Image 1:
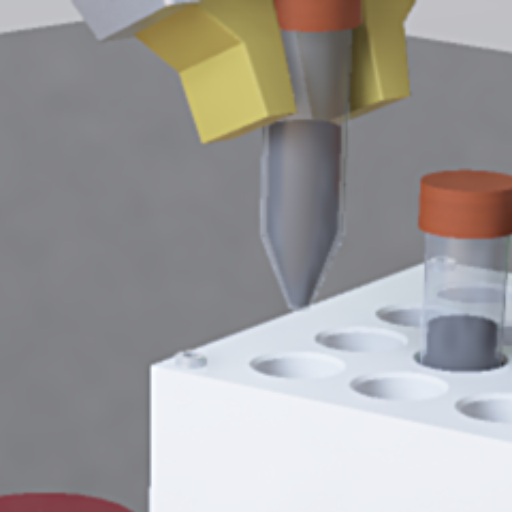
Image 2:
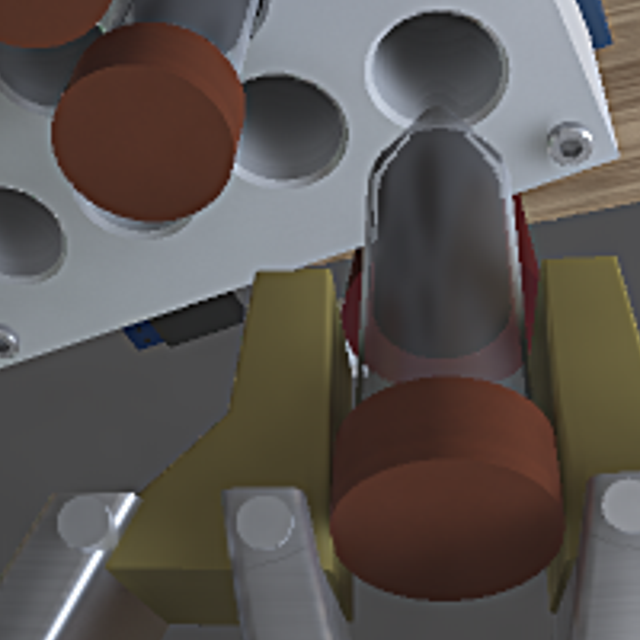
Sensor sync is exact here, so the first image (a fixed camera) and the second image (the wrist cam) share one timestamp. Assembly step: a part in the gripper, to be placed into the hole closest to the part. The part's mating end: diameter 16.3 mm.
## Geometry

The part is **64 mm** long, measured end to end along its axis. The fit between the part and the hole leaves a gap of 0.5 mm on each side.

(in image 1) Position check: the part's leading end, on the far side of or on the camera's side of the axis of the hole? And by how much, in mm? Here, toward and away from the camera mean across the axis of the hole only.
Camera's side, 0.1 mm
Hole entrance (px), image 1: (297, 365)
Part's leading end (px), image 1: (299, 308)
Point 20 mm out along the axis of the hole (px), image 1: (300, 265)
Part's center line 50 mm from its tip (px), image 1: (307, 47)
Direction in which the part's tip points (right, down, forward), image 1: [0.00, 0.91, 0.42]
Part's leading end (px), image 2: (438, 119)
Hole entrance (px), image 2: (437, 73)
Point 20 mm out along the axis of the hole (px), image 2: (438, 159)
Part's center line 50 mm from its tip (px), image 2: (444, 417)
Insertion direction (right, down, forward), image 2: [-0.03, -0.57, 0.82]
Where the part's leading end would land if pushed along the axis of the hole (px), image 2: (437, 72)
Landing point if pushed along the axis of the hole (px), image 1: (297, 365)
